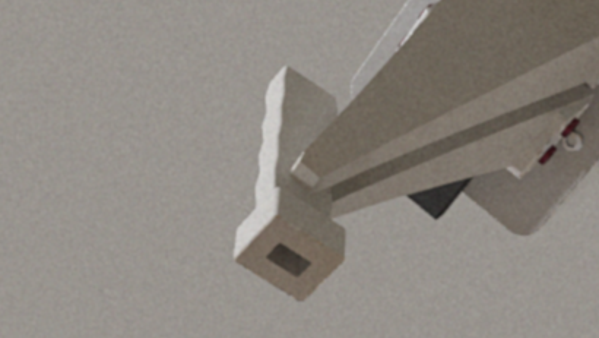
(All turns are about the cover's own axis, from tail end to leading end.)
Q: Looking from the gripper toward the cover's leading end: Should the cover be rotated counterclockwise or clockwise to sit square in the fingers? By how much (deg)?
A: 7° clockwise
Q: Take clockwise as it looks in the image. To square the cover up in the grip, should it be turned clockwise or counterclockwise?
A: Counterclockwise
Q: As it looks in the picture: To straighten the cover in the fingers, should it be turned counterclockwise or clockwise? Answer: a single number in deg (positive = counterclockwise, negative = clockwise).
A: 7
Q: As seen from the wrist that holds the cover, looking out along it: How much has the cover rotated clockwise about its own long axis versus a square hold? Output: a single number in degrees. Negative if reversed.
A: -7
